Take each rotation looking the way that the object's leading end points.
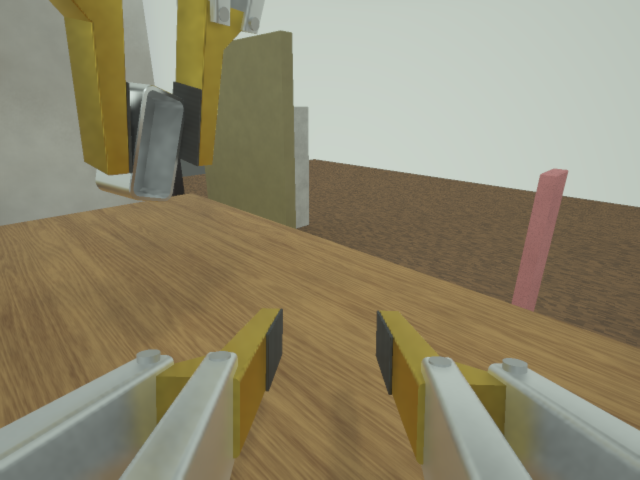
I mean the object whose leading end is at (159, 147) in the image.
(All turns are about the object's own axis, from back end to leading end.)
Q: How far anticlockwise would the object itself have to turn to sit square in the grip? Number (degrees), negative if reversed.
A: -16
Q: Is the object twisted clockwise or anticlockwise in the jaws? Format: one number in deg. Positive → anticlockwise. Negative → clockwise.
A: +16
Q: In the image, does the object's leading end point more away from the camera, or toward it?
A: Toward
